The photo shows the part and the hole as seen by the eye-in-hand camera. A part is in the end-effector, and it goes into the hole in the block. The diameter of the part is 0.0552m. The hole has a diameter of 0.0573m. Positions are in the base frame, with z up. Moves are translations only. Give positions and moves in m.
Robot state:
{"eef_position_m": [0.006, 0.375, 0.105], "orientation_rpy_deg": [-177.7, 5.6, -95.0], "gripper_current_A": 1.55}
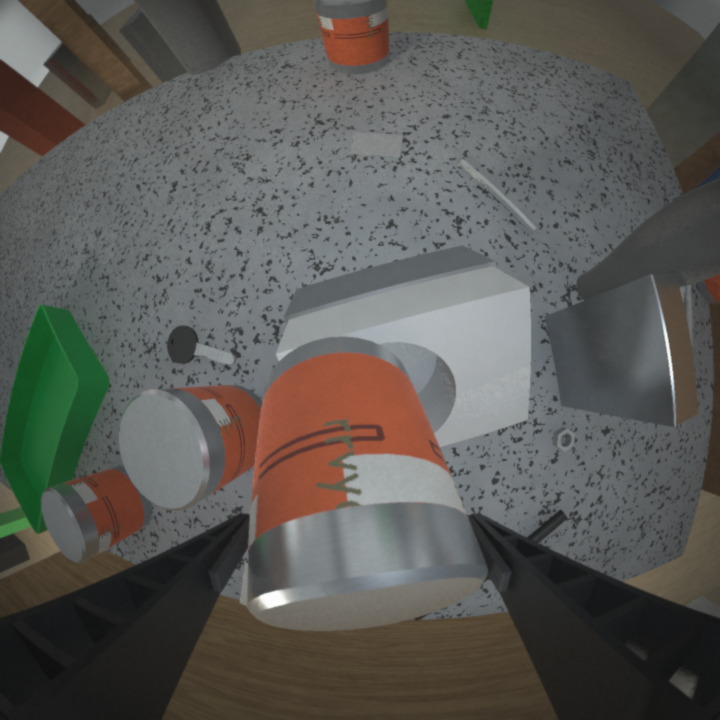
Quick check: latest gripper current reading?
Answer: 1.55 A
